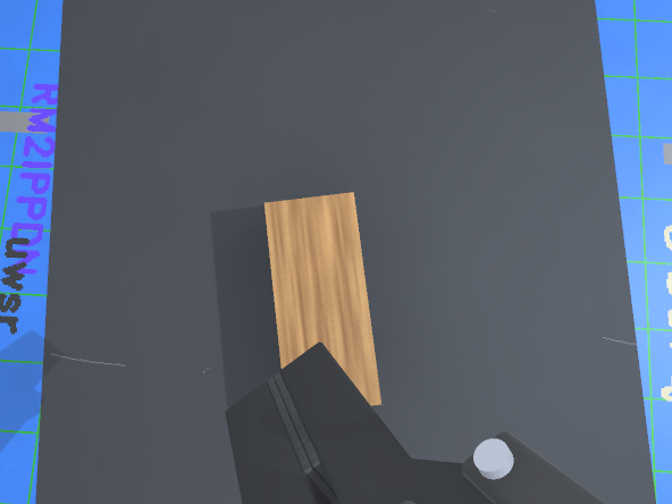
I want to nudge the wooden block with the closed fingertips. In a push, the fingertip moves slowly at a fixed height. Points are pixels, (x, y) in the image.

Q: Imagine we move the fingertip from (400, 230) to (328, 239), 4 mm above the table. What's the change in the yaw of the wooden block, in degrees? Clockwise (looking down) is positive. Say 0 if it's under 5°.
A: -12
